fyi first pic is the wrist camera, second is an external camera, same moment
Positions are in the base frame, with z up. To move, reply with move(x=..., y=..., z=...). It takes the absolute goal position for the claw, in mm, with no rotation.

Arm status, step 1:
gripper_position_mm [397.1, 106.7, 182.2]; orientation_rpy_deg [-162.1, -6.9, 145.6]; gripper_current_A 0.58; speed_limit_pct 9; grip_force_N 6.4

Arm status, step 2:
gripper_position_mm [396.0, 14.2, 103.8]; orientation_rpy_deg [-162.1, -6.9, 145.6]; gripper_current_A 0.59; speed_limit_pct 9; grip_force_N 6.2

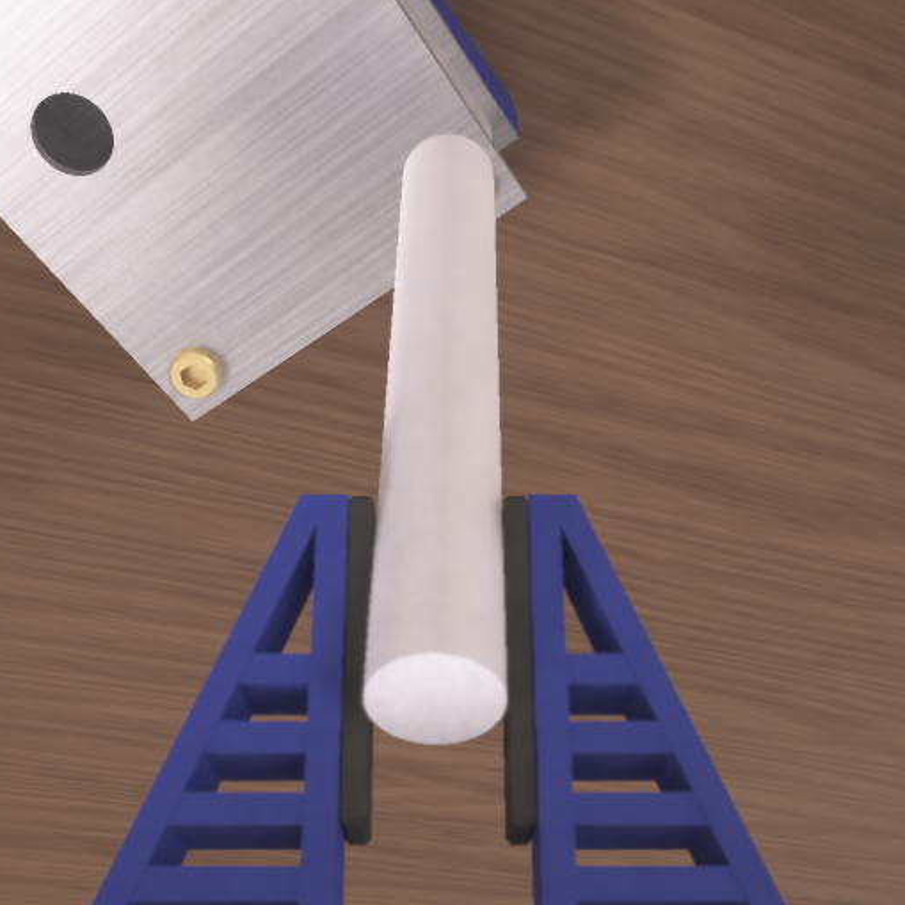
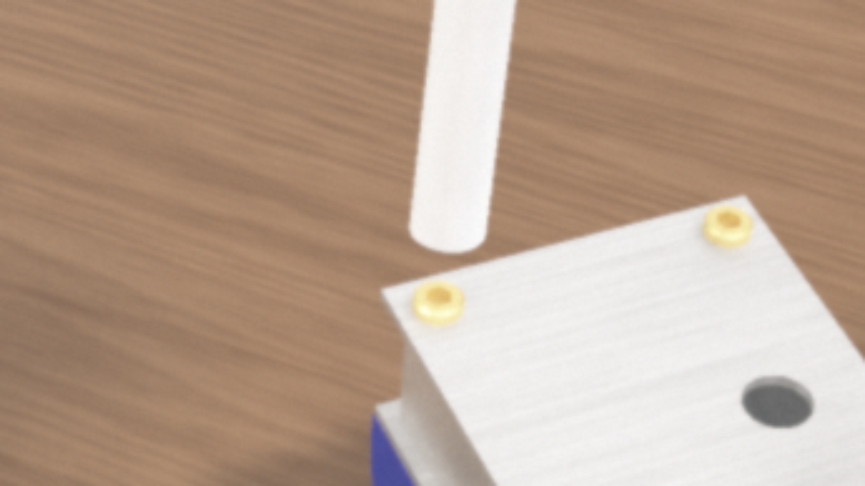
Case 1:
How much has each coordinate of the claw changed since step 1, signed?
[-1.1, -92.5, -78.4]
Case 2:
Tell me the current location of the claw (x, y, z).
[396.0, 14.2, 103.8]
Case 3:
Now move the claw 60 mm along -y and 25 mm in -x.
move(x=371.0, y=-45.8, z=103.8)
